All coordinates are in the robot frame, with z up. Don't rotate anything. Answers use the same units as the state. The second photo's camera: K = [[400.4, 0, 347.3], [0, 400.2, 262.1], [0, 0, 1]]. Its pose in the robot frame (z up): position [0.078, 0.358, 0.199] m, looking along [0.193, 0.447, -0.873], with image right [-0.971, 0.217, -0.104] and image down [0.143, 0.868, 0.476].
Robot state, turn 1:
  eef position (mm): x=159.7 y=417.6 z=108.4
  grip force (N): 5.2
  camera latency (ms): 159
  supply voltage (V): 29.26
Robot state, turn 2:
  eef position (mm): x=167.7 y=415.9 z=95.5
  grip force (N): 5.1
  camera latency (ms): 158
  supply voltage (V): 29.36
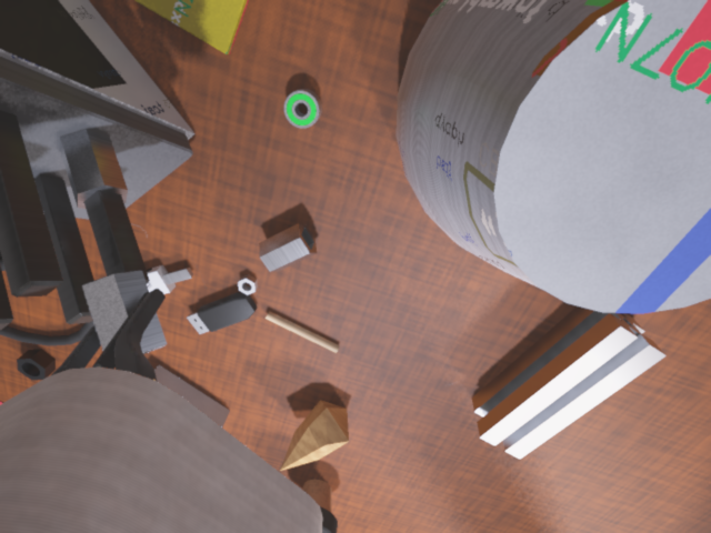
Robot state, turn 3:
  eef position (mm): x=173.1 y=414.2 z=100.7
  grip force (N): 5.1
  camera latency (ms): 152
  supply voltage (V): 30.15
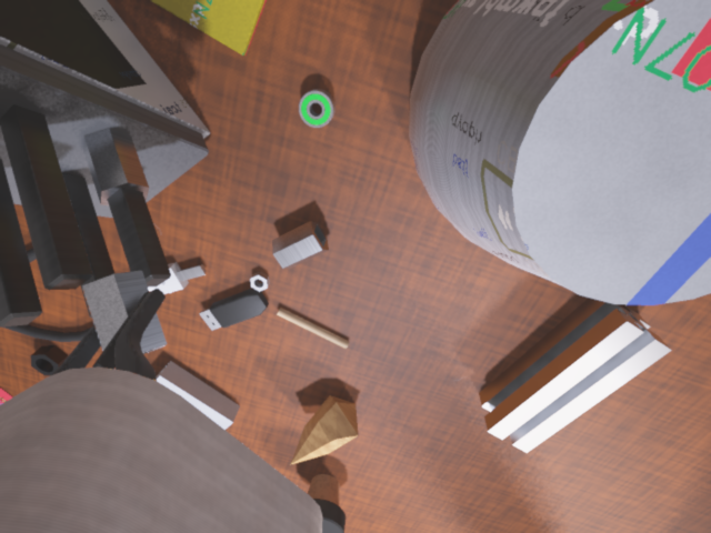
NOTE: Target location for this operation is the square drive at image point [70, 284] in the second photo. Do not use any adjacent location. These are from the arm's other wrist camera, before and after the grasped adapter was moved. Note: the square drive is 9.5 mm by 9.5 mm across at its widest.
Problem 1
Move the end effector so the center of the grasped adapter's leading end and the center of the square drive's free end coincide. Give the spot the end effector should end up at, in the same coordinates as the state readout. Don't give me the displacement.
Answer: x=181.4 y=410.4 z=107.1
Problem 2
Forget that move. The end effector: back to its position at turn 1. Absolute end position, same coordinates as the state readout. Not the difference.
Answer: x=159.7 y=417.6 z=108.4
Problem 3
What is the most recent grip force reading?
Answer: 5.1 N
